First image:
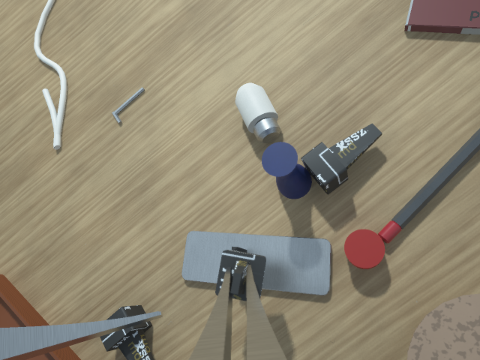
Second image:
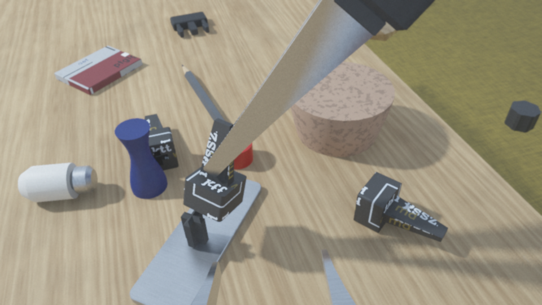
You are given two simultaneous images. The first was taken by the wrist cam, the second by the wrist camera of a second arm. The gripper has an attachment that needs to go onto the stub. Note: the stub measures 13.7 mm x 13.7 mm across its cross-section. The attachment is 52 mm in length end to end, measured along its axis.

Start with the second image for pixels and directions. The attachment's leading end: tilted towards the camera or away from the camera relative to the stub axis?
towards
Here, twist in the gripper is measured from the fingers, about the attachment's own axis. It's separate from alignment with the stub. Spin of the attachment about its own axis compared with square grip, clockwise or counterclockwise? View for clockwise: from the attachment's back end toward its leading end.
clockwise
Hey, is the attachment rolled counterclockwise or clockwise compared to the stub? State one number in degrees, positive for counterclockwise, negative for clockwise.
-5
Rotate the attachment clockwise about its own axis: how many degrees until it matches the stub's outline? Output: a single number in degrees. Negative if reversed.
-5
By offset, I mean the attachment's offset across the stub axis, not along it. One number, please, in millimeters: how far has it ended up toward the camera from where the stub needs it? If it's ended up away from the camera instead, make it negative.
-1.4 mm
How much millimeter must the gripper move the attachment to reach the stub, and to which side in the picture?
13.4 mm to the left
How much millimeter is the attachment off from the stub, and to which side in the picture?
13.4 mm to the right
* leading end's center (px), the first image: (242,273)
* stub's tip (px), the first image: (233,257)
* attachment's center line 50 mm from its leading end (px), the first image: (236,282)
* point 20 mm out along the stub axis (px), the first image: (221,254)
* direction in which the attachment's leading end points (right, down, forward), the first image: [0.07, 0.17, 0.98]
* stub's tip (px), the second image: (192,215)
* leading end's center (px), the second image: (213,202)
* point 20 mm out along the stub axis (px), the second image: (186,191)
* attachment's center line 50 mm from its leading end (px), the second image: (223,126)
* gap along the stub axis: 5.3 mm
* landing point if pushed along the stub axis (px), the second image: (214,208)
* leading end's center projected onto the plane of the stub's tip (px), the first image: (245,273)
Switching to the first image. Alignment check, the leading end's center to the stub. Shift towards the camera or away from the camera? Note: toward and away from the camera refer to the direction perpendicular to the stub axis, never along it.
away
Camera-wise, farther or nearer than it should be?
Nearer
